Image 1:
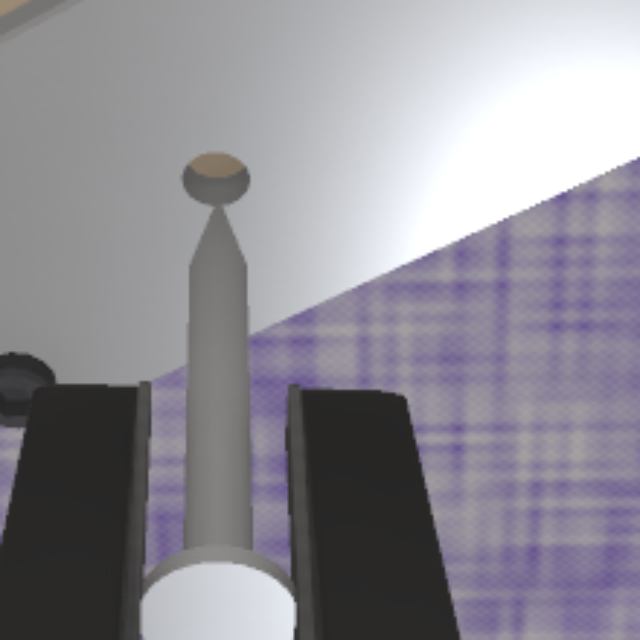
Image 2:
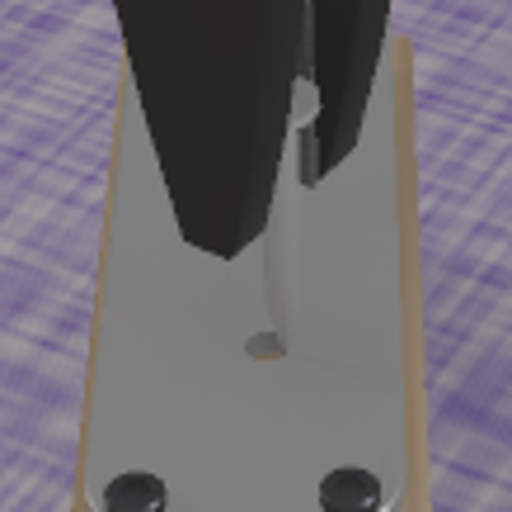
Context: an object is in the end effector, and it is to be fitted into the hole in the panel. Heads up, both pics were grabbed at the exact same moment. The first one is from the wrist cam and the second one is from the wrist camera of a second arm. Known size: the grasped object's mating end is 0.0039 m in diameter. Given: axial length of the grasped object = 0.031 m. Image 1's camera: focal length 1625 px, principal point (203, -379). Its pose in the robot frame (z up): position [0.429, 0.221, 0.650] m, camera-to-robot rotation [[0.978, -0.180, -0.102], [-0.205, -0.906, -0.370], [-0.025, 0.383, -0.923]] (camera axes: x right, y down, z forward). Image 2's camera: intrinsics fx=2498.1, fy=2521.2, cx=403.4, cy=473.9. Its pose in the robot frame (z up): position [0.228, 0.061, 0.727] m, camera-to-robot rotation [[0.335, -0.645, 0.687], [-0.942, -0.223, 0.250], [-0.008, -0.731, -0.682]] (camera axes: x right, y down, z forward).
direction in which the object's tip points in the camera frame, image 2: [0.00, 0.74, 0.67]
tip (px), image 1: (218, 206)
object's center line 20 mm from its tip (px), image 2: (279, 192)
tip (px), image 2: (286, 351)
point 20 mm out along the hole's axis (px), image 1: (210, 415)
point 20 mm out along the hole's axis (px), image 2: (258, 189)
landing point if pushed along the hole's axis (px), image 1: (218, 205)
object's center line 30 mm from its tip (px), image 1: (218, 601)
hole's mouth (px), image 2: (267, 346)
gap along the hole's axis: 0.2 mm
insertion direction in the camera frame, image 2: [0.01, 0.73, 0.68]
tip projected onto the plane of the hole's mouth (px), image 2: (286, 352)

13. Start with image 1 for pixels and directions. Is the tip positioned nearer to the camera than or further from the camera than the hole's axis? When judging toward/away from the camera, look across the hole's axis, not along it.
further

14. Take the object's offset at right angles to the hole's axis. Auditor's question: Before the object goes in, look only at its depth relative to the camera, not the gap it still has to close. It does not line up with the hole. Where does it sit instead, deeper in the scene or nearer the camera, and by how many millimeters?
Deeper in the scene, 2.3 mm
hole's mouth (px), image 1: (216, 179)

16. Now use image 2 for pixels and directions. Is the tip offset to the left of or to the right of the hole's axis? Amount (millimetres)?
right, 2.0 mm

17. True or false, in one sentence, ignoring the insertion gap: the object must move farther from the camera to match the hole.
True, it must move farther from the camera.

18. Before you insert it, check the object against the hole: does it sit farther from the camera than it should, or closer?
Closer
